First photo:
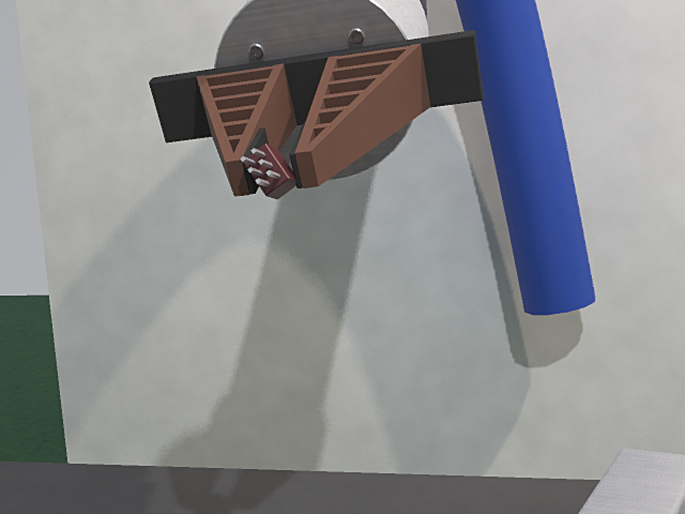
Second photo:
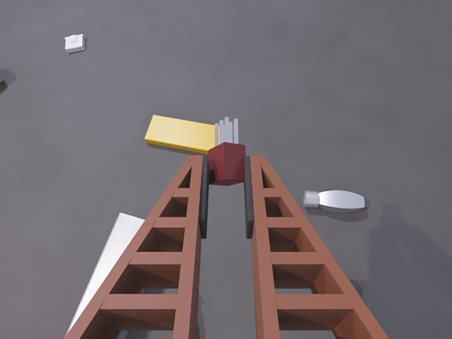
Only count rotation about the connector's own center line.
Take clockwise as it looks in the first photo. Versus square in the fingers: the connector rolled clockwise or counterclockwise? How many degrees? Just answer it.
30 degrees counterclockwise

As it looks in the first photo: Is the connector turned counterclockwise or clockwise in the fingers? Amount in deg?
30 degrees counterclockwise

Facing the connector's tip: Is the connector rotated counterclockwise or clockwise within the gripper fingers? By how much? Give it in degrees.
30 degrees counterclockwise

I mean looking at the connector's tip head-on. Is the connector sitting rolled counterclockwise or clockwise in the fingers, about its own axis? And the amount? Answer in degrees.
30 degrees counterclockwise
